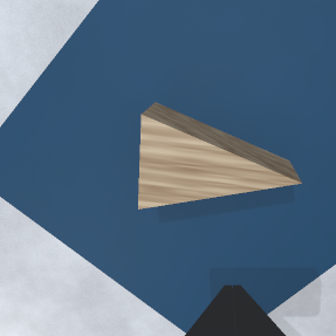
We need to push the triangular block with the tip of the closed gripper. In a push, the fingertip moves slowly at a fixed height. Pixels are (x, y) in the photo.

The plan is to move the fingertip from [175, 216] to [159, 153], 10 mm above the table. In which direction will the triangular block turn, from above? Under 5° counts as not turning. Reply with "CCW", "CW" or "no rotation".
CW
